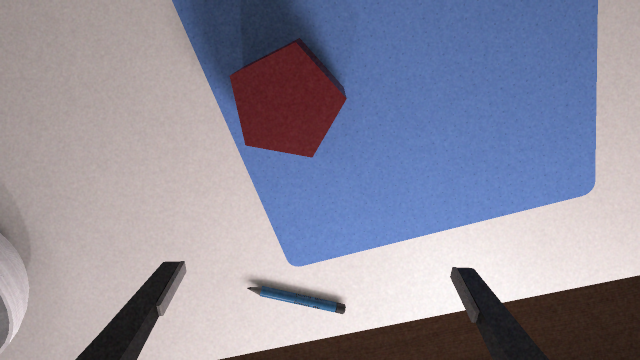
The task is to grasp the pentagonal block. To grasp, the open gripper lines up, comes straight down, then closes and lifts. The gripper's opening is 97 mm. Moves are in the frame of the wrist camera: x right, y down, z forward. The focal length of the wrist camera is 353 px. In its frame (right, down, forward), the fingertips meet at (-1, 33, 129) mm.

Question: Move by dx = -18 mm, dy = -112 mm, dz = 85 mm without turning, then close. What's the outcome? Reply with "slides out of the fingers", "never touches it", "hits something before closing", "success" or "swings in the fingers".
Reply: slides out of the fingers

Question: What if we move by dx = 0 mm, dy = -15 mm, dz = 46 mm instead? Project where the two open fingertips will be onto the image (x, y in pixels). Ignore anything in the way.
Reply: (221, 212) and (416, 216)

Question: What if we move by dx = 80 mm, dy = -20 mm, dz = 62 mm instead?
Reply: (377, 201) and (557, 205)

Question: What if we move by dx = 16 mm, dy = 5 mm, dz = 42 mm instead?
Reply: (251, 254) and (451, 259)

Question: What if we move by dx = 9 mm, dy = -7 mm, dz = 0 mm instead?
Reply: (211, 246) and (476, 251)
